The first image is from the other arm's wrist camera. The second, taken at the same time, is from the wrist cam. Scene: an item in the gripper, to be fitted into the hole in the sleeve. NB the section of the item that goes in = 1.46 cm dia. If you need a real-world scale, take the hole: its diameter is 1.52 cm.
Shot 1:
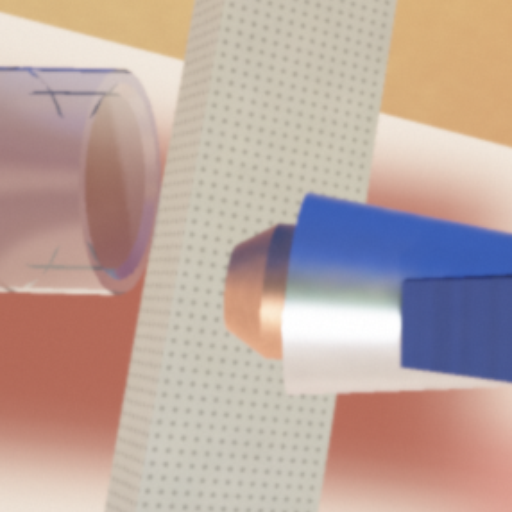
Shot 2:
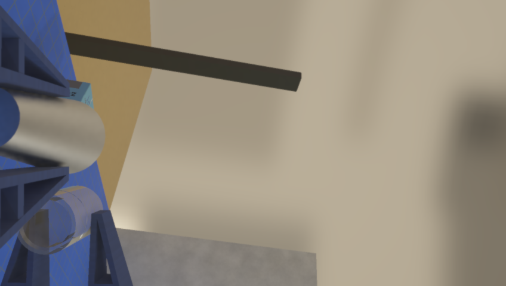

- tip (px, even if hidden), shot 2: (76, 138)
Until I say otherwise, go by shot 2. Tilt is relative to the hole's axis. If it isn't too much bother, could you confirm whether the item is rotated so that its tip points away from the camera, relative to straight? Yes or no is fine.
Yes
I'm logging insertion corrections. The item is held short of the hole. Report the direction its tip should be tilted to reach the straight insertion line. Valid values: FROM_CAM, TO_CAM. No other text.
TO_CAM
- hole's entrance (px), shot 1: (123, 181)
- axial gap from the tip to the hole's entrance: 0.002 m
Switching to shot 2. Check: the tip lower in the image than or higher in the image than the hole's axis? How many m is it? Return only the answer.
higher, 0.024 m
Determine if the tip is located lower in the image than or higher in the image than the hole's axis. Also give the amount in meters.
higher, 0.024 m
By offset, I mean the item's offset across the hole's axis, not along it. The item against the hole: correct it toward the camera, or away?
away
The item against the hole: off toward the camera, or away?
toward the camera
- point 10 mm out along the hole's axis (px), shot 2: (27, 231)
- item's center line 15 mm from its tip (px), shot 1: (372, 298)
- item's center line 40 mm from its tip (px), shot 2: (6, 122)
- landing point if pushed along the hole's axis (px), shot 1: (212, 286)
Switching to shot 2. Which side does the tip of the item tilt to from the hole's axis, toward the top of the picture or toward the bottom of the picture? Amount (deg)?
down, 4°
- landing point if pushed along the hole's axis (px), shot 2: (79, 138)
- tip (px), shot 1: (232, 287)
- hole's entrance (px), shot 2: (45, 224)
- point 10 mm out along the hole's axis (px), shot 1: (239, 184)
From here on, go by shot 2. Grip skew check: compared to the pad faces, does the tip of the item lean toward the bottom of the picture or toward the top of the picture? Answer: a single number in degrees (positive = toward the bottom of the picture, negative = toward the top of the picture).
+5
